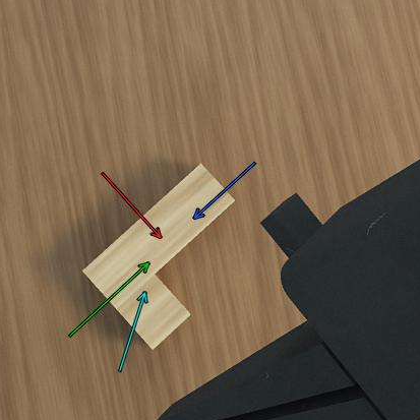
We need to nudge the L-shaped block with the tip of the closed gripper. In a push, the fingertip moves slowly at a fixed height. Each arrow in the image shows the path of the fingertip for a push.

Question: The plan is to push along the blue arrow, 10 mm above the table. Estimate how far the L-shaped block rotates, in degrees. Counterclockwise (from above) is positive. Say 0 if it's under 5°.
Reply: 0
